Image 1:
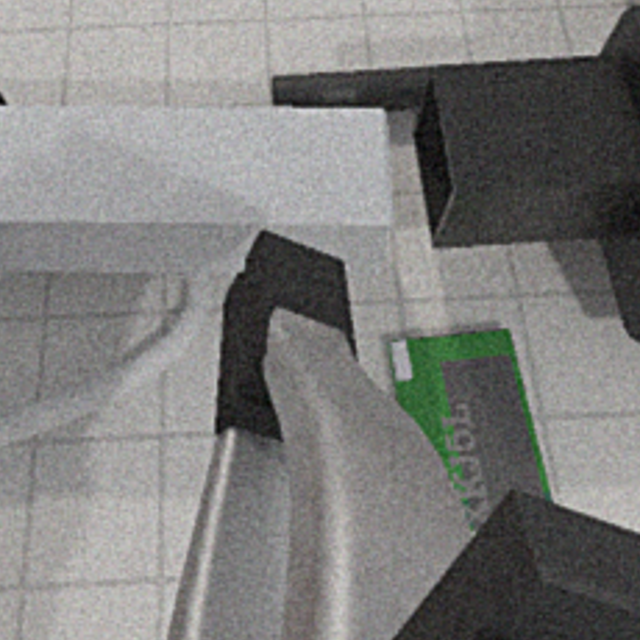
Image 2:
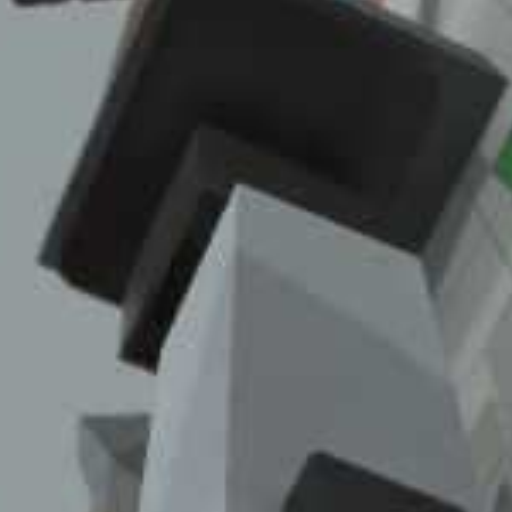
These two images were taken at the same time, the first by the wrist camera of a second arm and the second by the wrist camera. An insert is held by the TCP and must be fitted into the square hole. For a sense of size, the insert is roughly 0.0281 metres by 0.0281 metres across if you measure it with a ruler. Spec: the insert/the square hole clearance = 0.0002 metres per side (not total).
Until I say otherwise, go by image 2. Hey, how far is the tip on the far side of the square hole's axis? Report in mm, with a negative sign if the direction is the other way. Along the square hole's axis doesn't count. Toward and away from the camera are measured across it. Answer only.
-4.3
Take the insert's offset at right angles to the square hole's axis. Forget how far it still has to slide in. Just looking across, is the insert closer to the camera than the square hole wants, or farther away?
closer
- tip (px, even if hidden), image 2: (288,302)
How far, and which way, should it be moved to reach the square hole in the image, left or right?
5.6 mm left
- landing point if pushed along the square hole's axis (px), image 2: (284,278)
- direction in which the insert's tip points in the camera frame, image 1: [1.00, 0.01, -0.02]
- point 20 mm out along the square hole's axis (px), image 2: (256,355)
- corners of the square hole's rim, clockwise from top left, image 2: (204,188), (377,264), (296,424), (128,354)
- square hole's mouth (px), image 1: (431,159)
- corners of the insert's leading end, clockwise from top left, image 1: (386,116), (393,222), (380,268), (375,170)
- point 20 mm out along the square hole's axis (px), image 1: (344,165)
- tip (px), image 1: (383,193)
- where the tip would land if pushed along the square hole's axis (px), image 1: (434,190)
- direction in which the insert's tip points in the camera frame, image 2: [0.00, -0.42, 0.91]
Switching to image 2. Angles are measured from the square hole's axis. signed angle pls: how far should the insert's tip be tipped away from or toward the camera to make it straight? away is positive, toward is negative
+4°
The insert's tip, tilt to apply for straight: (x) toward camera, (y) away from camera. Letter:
y
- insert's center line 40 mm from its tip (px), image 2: (294,429)
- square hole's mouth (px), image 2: (251,310)
